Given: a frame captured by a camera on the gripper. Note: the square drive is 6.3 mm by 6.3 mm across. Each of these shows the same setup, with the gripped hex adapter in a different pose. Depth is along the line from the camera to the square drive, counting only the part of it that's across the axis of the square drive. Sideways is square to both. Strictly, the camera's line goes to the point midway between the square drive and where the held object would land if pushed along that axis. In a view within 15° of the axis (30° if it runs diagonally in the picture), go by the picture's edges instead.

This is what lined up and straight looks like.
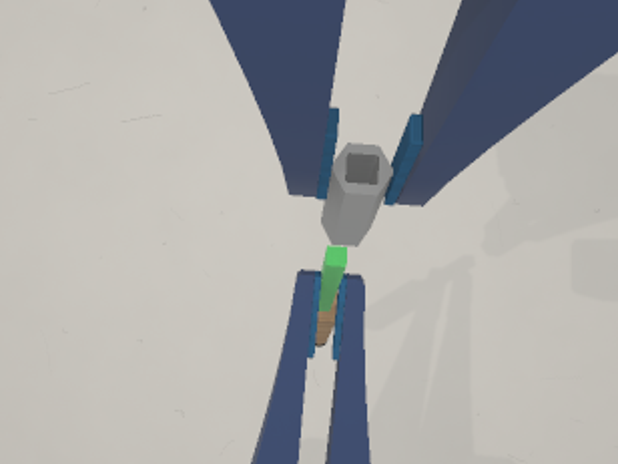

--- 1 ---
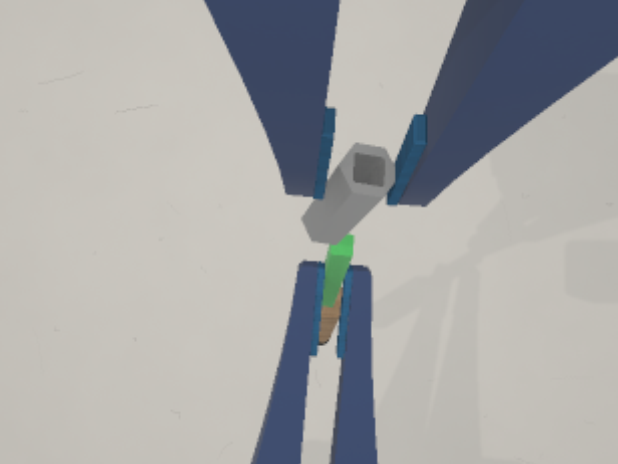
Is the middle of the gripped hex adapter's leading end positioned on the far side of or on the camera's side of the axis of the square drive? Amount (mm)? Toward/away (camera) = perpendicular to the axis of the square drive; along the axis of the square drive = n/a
0 mm
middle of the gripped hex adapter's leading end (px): (325, 222)
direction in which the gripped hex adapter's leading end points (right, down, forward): [-0.19, 0.38, 0.91]
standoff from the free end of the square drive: 13 mm

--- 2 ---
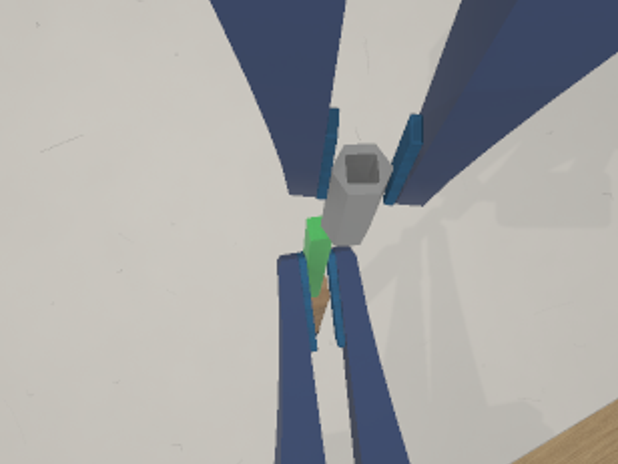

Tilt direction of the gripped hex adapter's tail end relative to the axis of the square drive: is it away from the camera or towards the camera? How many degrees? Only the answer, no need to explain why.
0.0°

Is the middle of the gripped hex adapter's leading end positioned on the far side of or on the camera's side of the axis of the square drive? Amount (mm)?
far side, 2 mm
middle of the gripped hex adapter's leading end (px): (345, 225)
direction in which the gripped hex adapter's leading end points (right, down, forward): [0.00, 0.40, 0.92]
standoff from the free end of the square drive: 0 mm

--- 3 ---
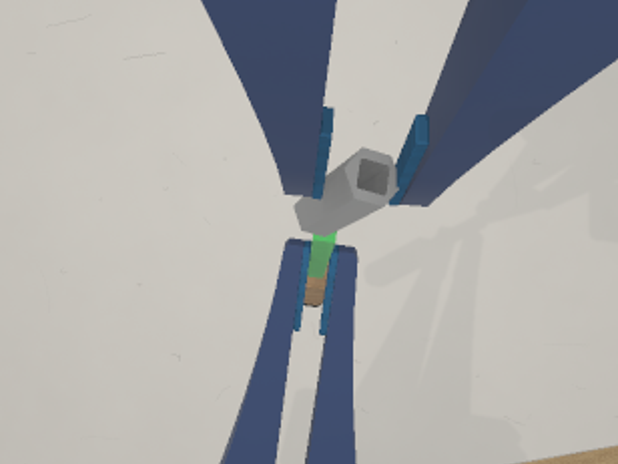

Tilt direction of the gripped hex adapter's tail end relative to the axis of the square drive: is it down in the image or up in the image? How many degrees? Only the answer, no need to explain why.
down, 1.4°

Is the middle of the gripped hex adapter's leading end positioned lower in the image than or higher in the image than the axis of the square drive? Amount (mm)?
higher, 2 mm
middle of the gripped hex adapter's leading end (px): (316, 213)
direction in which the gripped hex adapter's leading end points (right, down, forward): [-0.28, 0.26, 0.92]

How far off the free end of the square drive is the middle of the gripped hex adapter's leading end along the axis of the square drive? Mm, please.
Unclear from nearly end-on: probably 0 to 15 mm. A side view would settle it.

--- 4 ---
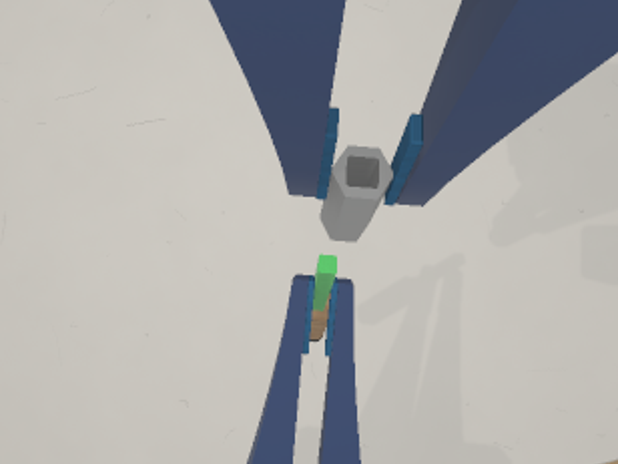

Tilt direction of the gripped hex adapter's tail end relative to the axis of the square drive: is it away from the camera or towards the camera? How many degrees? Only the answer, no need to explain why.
towards, 2.0°

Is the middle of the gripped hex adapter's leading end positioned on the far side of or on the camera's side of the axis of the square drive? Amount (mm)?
camera's side, 1 mm
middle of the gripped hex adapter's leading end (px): (344, 220)
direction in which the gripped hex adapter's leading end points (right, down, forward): [0.00, 0.35, 0.94]

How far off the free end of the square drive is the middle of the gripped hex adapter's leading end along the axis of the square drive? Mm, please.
Unclear at this size: probably 34 to 55 mm. A closer look would help.

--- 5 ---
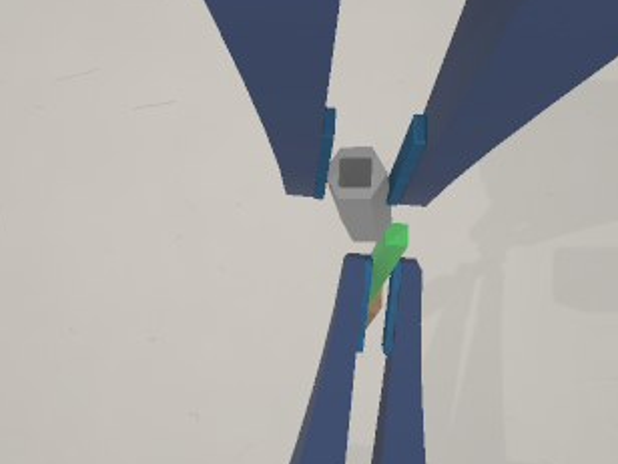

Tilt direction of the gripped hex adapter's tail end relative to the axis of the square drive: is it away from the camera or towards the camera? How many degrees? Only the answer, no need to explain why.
towards, 8.1°
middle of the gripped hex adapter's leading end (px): (366, 221)
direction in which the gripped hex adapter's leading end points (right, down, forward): [0.20, 0.35, 0.92]
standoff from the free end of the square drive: 6 mm

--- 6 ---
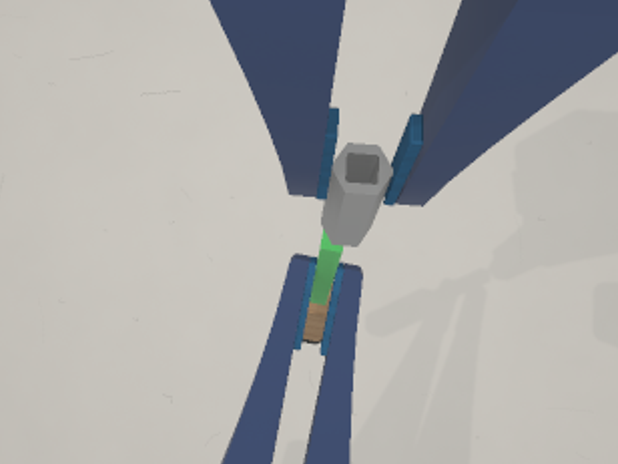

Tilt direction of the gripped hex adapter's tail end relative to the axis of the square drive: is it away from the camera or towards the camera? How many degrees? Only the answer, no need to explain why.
0.0°

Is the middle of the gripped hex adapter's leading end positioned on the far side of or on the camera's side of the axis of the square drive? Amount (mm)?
far side, 1 mm
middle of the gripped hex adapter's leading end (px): (345, 225)
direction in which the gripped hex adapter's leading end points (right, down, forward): [0.00, 0.40, 0.92]
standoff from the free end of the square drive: 12 mm

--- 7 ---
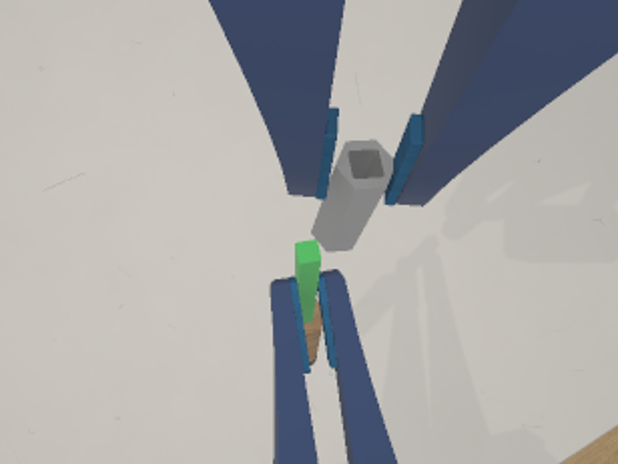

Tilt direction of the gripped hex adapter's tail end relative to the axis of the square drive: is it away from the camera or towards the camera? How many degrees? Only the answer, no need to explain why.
away, 2.1°

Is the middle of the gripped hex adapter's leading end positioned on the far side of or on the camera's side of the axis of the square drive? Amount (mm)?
far side, 2 mm
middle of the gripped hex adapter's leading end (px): (335, 231)
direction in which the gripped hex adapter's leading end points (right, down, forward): [-0.10, 0.47, 0.88]
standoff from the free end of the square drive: 12 mm
